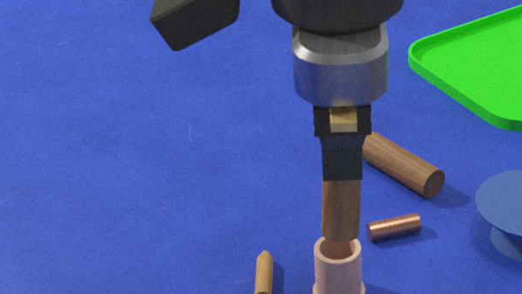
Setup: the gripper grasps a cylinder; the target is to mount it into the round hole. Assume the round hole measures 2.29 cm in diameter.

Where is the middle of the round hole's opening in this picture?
[337, 247]
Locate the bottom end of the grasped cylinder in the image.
[340, 232]
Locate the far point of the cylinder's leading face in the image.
[339, 222]
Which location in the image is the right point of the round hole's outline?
[356, 247]
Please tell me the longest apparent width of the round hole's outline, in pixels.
37
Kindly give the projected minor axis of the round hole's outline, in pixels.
24
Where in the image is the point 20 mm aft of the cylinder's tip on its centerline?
[341, 202]
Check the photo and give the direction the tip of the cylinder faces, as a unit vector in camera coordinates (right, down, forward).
[-0.02, 0.94, 0.34]
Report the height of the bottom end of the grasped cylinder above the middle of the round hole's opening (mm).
26.8
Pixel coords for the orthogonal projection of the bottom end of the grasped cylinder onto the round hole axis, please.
[336, 213]
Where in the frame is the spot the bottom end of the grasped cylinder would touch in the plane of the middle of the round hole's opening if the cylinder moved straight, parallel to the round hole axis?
[341, 267]
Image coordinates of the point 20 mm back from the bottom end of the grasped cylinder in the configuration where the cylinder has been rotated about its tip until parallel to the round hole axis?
[339, 205]
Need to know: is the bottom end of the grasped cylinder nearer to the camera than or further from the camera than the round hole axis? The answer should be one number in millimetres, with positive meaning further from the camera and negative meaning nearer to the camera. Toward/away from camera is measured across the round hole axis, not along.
-18.2
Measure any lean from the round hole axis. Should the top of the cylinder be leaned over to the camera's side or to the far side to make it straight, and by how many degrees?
To the camera's side, 9 degrees.
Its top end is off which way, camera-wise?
Away from the camera.
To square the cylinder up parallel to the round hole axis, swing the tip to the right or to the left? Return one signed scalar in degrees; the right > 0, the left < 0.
3
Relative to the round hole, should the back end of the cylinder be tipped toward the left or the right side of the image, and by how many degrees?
Toward the left side, 3 degrees
